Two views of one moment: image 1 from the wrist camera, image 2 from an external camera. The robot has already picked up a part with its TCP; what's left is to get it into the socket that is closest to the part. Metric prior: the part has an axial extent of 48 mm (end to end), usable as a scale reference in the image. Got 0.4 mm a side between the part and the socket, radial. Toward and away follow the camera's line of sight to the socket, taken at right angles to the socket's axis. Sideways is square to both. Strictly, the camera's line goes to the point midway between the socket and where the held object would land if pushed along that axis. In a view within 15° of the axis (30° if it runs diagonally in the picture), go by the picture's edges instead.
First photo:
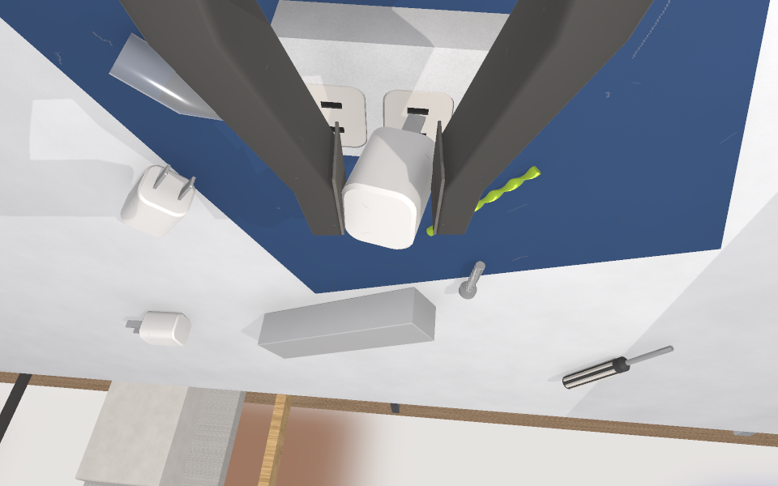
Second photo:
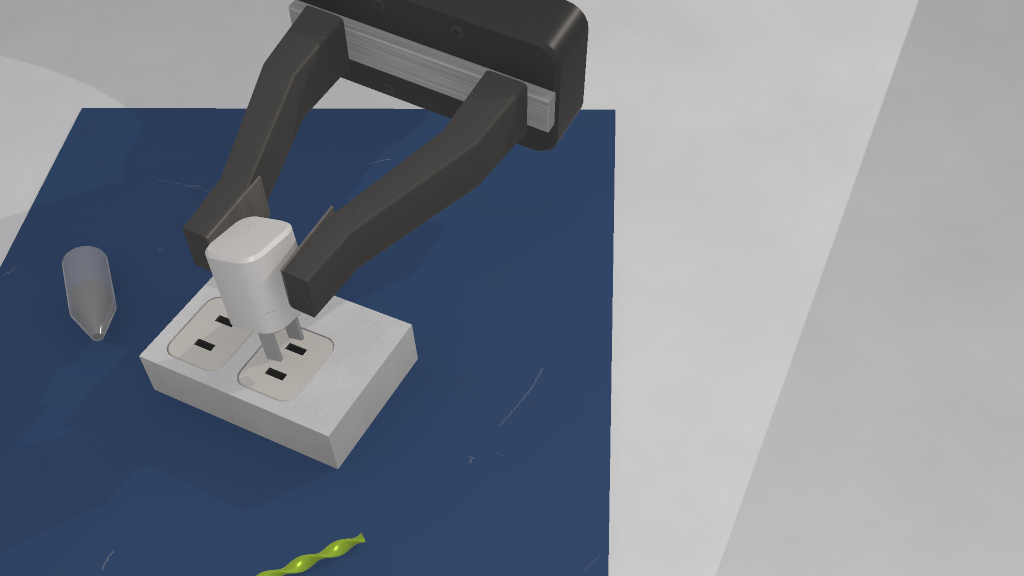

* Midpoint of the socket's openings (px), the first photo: [416, 123]
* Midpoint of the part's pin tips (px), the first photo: [416, 130]
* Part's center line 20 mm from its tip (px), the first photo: [401, 164]
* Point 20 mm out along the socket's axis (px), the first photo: [413, 164]
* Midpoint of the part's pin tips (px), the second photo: [286, 349]
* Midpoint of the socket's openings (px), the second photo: [286, 361]
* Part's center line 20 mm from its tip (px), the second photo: [270, 304]
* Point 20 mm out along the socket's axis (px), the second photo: [274, 325]
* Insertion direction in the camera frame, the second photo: [0.05, 0.68, 0.73]
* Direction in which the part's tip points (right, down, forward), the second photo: [0.16, 0.82, 0.56]
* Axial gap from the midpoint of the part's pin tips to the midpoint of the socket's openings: 0.0050 m
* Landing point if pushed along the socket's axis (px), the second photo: [288, 358]
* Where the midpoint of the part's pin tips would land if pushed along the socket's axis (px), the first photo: [417, 120]

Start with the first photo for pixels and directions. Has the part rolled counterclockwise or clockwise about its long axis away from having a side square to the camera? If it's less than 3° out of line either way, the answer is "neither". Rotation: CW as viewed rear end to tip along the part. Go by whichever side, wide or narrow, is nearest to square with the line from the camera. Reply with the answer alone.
Counterclockwise

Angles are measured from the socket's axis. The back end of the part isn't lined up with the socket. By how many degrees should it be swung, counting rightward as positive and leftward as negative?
+12°

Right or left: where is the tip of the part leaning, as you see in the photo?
right

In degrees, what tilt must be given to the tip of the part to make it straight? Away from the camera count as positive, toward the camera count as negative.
-8°

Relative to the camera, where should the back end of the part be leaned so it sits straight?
Away from the camera

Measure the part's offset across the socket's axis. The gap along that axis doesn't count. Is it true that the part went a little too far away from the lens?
No

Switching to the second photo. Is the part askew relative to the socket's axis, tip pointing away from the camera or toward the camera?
Toward

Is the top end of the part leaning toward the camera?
No
